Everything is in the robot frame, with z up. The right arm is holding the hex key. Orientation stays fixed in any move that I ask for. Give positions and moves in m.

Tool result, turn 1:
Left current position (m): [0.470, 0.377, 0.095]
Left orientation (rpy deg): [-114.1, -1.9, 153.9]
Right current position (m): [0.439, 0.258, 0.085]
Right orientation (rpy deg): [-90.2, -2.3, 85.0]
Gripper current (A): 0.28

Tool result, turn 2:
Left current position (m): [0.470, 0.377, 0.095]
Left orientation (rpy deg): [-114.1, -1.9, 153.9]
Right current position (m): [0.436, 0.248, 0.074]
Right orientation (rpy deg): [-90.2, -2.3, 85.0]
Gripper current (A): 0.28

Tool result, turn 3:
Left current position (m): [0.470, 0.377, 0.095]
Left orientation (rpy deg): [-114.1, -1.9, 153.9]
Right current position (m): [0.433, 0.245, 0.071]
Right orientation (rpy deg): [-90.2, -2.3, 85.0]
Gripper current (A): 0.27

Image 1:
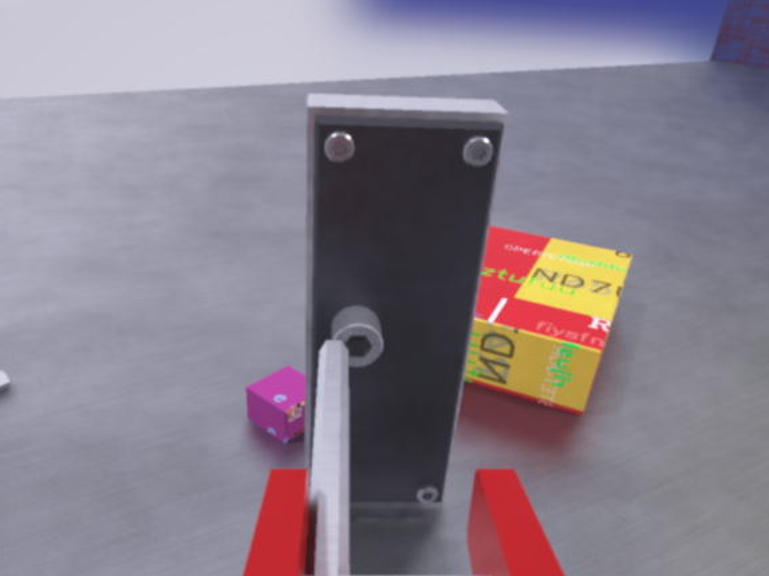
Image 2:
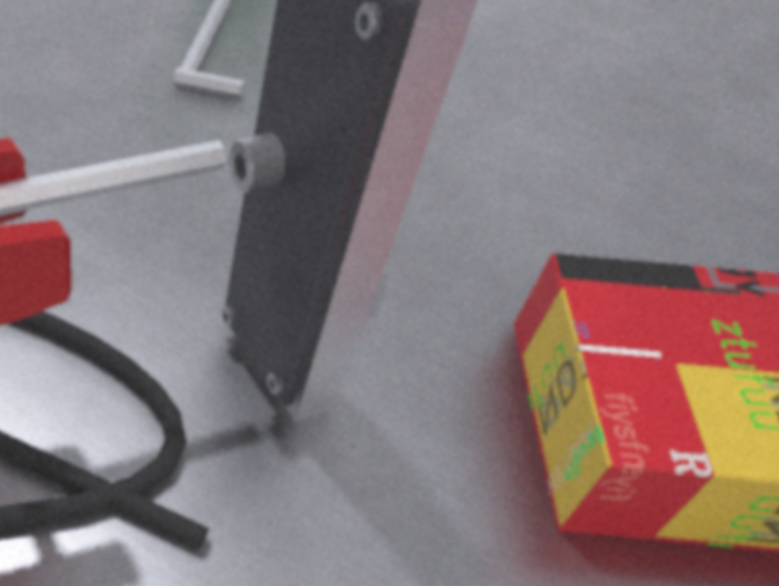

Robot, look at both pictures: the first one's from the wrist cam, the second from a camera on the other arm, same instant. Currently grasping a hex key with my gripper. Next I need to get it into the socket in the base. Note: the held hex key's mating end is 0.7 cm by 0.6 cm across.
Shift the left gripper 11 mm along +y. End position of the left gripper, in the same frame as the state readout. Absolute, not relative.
[0.470, 0.388, 0.095]
